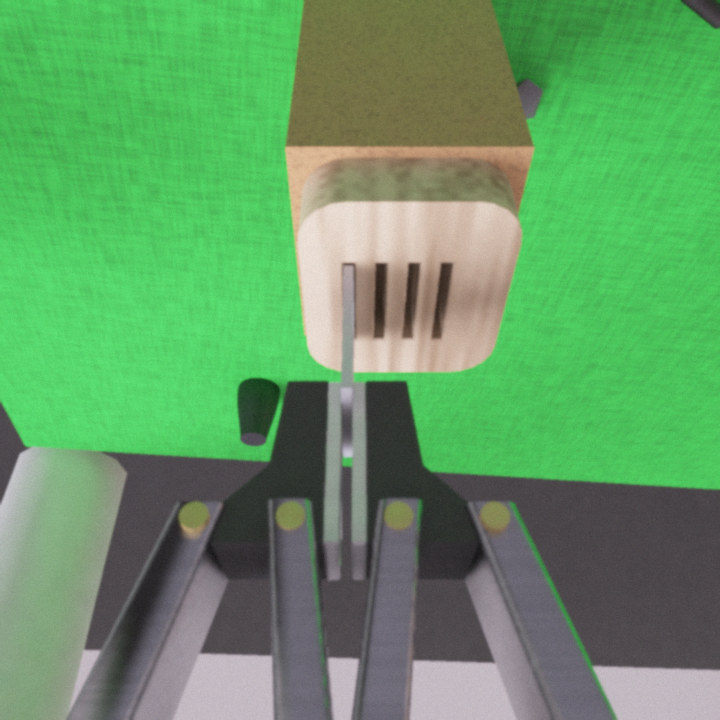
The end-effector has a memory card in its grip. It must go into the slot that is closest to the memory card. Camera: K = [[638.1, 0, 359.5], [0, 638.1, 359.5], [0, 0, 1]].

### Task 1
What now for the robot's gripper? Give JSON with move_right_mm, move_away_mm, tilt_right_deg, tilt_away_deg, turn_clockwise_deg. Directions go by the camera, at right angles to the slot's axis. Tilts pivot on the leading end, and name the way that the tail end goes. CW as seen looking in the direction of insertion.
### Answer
{"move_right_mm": 0.0, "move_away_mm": 0.0, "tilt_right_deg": 0, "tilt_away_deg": 0, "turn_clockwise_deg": 0}
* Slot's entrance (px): [349, 303]
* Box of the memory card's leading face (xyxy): [343, 264, 354, 339]
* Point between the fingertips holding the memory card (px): [347, 405]
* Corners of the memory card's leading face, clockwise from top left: [343, 264], [353, 264], [354, 339], [345, 339]
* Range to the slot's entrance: 14.3 cm
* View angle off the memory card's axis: 46°
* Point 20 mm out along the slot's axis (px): [348, 375]
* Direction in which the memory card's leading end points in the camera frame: [0.00, -0.78, 0.62]
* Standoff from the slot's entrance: 0.2 mm
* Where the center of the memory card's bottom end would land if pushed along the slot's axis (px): [349, 304]
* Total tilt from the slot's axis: 0°
